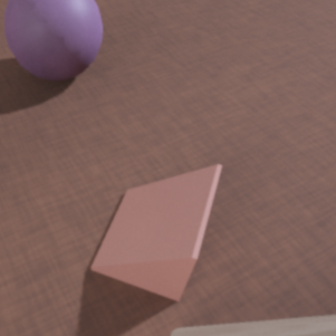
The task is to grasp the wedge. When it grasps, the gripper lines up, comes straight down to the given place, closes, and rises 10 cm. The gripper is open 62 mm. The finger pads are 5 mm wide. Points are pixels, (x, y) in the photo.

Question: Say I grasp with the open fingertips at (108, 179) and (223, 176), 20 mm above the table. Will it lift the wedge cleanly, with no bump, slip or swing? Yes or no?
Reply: No
